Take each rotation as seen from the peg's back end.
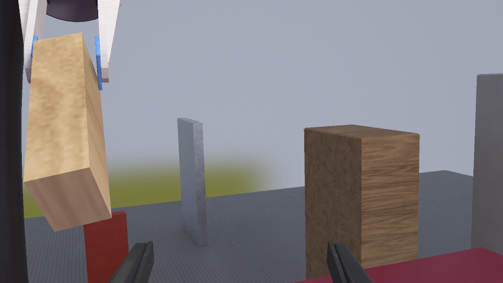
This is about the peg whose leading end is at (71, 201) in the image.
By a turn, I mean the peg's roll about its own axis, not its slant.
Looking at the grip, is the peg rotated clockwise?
Yes
